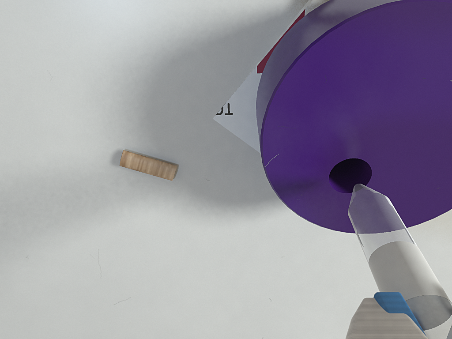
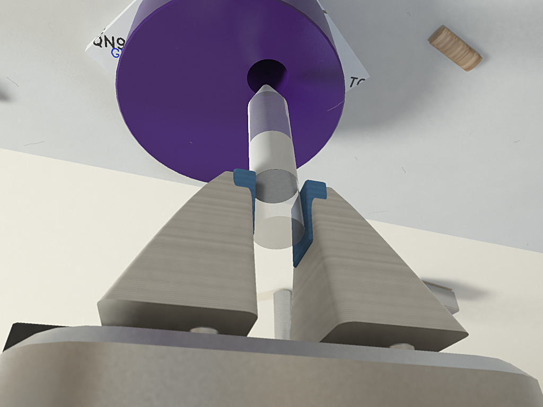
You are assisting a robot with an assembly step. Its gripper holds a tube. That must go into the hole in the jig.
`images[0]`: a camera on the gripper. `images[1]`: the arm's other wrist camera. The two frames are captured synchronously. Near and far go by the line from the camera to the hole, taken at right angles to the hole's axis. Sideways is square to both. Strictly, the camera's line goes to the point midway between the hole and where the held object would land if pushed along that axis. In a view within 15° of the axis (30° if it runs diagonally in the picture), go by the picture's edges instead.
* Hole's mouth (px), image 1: (350, 176)
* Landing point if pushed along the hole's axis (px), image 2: (265, 78)
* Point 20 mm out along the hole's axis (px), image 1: (367, 212)
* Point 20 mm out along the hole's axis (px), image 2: (270, 111)
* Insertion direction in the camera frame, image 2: [-0.05, -0.74, 0.67]
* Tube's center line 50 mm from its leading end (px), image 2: (274, 191)
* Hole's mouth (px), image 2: (267, 78)
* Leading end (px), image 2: (266, 88)
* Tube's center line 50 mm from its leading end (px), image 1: (425, 321)
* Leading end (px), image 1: (358, 187)
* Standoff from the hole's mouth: 7 mm
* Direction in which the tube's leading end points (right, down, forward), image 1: [0.03, -0.54, 0.84]
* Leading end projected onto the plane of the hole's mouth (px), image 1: (352, 176)
